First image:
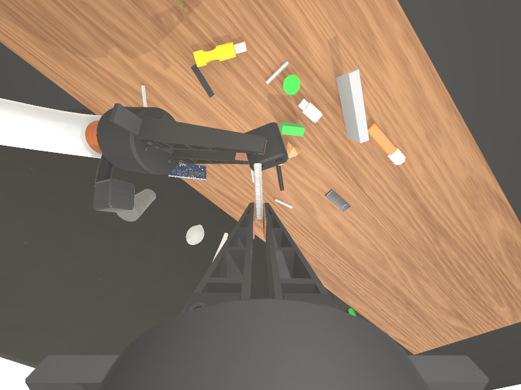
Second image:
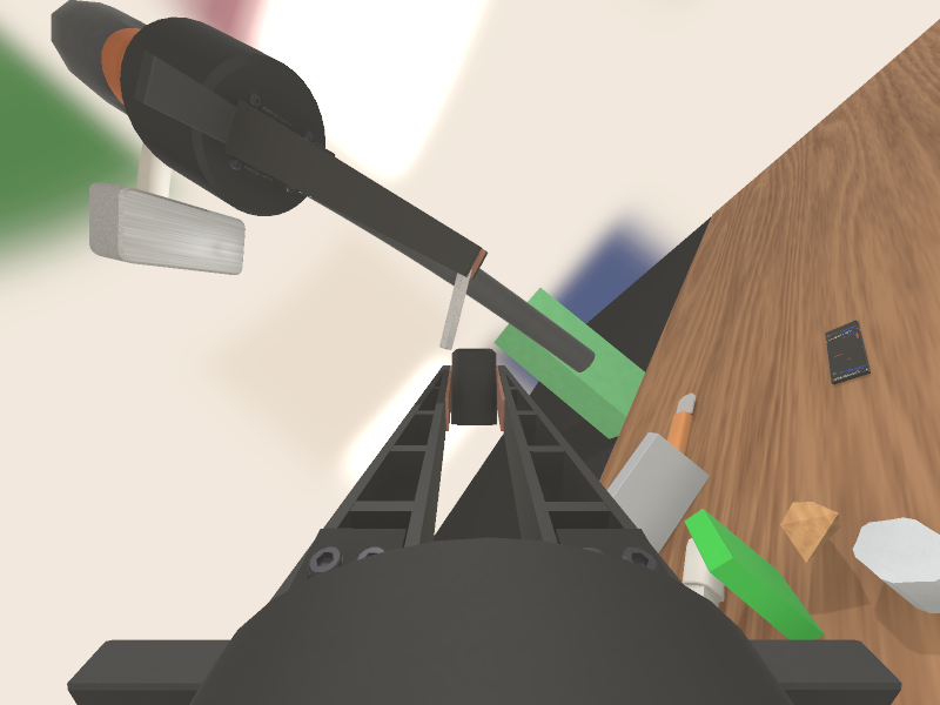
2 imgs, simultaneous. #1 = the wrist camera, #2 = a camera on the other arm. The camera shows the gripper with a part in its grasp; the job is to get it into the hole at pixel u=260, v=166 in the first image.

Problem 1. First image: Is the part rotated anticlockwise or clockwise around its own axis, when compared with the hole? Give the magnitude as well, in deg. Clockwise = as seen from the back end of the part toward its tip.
Can't tell exactly from this view: probably between 10.0° clockwise and 22.0° anticlockwise. I'd look again from closer, or from another side.
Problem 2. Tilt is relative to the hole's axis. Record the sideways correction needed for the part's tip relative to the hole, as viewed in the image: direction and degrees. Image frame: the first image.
Left, 13.6°
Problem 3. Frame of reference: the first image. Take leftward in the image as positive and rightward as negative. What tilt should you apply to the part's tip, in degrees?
13.6°
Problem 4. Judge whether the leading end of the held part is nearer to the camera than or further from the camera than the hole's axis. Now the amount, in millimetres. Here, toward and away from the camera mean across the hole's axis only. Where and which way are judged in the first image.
12 mm nearer
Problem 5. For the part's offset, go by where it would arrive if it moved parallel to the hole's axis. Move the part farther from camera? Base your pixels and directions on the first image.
Yes
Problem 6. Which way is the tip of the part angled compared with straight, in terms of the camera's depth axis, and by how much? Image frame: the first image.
Toward the camera, 17.0°
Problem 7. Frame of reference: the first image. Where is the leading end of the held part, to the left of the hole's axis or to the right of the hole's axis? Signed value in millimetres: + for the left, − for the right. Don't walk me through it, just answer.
2
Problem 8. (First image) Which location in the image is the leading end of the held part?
(257, 163)
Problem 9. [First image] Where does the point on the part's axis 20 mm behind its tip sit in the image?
(258, 186)
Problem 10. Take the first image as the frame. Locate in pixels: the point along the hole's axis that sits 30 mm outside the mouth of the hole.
(268, 196)
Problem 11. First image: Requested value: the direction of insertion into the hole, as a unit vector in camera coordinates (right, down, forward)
[-0.25, -0.93, 0.25]
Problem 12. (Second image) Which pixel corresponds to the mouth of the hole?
(469, 350)
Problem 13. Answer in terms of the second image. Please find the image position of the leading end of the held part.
(445, 348)
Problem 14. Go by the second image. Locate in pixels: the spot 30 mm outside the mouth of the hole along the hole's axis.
(469, 291)
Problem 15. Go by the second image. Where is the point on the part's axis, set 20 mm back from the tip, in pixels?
(455, 307)
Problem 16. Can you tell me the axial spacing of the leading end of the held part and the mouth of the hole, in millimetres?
1
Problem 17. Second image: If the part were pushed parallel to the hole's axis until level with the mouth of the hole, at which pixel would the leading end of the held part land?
(445, 350)
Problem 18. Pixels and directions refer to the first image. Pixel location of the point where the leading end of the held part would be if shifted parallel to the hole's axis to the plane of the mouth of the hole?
(257, 162)
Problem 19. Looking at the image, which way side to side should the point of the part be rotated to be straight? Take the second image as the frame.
Right
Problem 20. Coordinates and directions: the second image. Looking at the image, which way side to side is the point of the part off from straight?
Left
